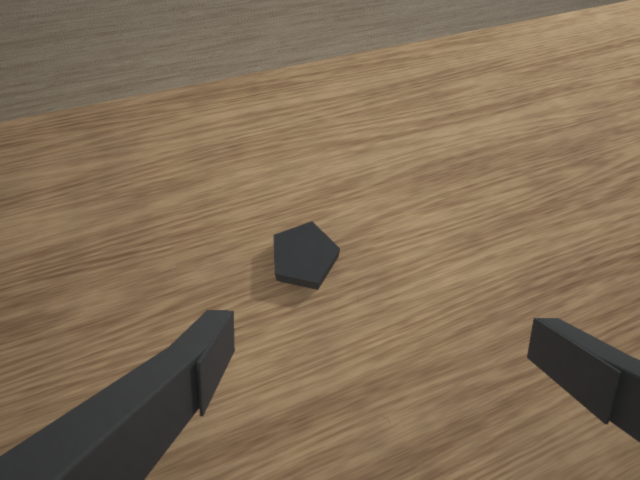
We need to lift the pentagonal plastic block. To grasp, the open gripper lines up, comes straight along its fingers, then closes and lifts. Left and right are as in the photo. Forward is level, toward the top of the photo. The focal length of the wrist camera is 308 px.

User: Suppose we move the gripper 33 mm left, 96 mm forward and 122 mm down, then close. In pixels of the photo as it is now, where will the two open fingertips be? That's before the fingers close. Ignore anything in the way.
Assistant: [241, 248] and [366, 251]

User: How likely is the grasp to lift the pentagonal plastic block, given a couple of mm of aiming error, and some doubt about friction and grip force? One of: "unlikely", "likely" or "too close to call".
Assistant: likely
